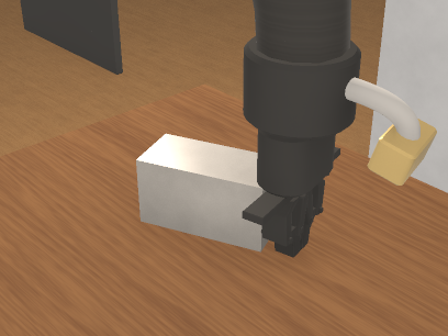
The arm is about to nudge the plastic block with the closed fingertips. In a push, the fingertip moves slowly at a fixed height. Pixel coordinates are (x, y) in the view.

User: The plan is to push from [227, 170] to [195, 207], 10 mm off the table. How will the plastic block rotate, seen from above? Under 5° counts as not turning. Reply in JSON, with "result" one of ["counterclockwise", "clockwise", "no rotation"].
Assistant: {"result": "counterclockwise"}
